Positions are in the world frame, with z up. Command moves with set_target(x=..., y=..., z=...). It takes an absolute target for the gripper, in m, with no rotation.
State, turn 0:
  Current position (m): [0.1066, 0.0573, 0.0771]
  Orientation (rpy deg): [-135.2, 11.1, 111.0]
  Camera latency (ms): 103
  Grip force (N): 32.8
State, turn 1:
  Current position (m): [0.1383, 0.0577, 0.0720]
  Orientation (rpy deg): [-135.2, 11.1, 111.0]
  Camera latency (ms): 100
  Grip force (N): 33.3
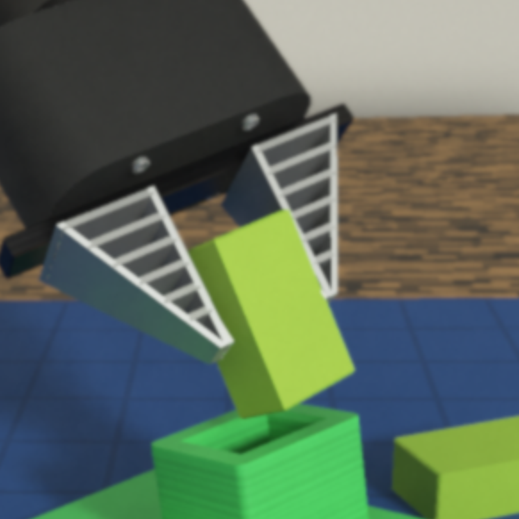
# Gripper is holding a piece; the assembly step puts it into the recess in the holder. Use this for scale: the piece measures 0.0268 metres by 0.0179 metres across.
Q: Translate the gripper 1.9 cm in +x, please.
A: set_target(x=0.1573, y=0.0577, z=0.0720)

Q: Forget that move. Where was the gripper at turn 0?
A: [0.1066, 0.0573, 0.0771]
